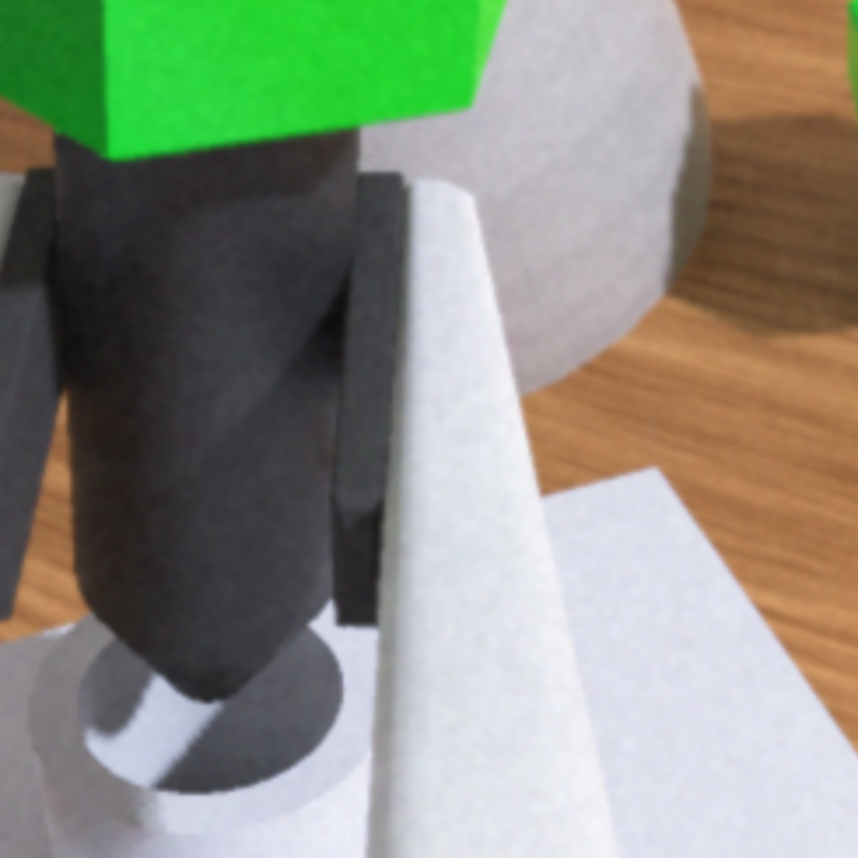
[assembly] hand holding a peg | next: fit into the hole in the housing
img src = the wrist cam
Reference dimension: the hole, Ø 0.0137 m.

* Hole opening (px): [210, 693]
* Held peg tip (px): [208, 676]
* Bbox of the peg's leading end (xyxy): [170, 650, 245, 703]
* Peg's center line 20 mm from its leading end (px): [207, 365]
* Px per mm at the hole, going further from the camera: 14.0
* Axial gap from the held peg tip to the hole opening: 1 mm
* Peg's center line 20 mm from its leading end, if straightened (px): [169, 364]
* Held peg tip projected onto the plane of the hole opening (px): [210, 693]

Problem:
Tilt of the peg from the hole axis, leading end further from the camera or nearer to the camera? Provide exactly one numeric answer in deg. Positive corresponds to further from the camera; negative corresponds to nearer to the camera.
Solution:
1

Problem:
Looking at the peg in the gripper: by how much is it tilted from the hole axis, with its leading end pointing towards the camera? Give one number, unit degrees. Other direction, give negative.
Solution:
-1

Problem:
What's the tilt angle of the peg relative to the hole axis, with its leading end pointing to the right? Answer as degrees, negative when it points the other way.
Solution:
-5

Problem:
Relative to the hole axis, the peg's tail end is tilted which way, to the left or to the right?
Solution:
Right
